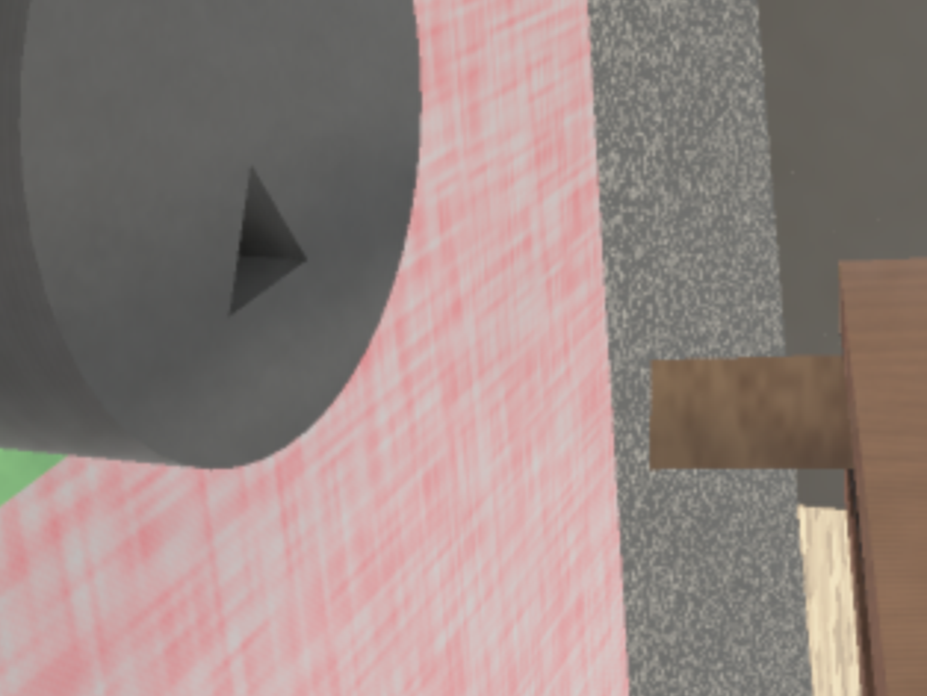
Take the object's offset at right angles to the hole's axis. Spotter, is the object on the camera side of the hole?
No

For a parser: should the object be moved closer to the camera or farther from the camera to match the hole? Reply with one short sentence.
It should be moved closer to the camera.

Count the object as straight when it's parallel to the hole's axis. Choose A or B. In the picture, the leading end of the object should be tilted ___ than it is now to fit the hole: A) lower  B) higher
B

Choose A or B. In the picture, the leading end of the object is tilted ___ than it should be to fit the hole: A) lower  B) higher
A

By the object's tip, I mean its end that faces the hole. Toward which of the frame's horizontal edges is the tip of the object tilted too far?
Toward the bottom edge

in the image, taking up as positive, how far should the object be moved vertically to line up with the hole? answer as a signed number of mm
+9.6 mm

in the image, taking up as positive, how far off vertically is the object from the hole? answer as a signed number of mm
-9.6 mm

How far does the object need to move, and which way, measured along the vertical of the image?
9.6 mm toward the top
